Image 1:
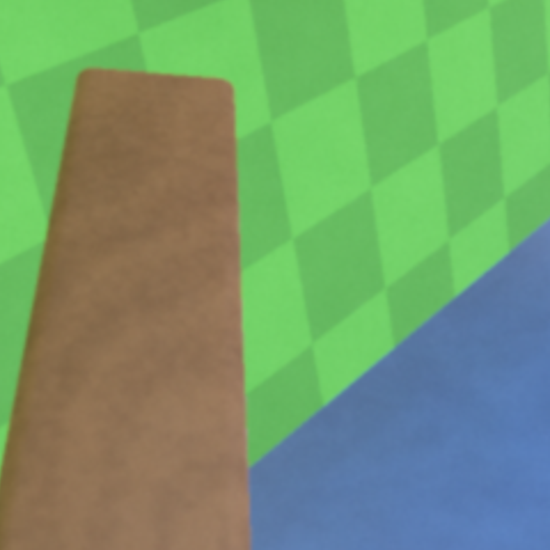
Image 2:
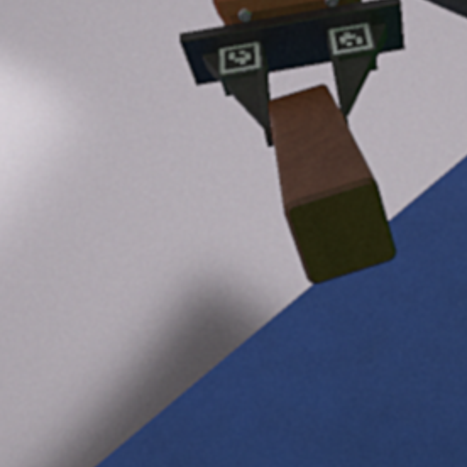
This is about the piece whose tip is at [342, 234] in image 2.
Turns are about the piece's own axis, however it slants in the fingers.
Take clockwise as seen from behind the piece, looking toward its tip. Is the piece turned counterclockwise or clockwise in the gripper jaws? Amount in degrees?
6 degrees clockwise
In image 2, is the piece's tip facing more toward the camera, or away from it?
toward
